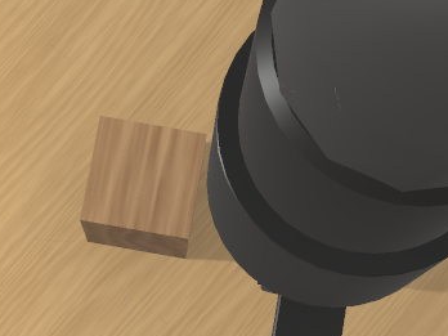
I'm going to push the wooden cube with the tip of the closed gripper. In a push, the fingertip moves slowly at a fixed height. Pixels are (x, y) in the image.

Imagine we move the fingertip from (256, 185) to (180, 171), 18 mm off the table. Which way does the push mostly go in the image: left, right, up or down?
left

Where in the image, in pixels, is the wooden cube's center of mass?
(144, 190)

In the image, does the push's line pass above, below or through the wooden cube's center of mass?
Above it

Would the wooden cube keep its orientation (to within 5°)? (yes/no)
no
